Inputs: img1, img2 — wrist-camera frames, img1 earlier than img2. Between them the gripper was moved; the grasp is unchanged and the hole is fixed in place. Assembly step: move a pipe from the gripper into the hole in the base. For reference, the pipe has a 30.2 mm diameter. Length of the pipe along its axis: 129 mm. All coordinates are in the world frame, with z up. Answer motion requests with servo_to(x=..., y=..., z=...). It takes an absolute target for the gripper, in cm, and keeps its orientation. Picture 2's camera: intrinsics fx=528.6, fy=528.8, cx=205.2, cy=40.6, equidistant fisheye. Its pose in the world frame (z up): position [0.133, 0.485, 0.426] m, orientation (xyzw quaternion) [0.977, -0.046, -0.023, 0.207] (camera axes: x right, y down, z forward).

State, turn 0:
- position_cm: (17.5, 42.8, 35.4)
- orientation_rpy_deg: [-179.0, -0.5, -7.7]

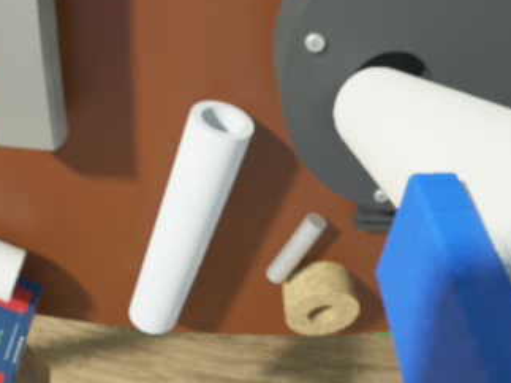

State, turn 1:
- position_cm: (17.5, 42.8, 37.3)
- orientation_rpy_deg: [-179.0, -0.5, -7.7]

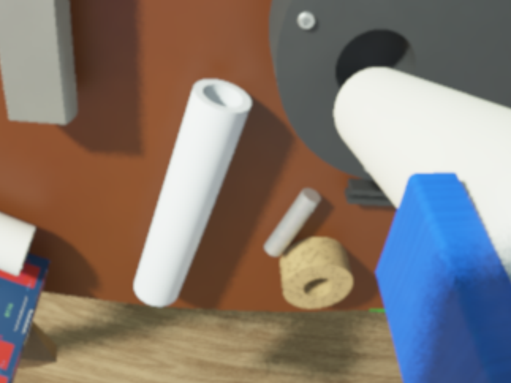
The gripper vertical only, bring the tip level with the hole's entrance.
servo_to(x=17.5, y=42.8, z=34.8)
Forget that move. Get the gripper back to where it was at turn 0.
servo_to(x=17.5, y=42.8, z=35.4)
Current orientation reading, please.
[-179.0, -0.5, -7.7]
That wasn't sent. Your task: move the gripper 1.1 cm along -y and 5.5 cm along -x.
servo_to(x=12.0, y=41.7, z=37.3)
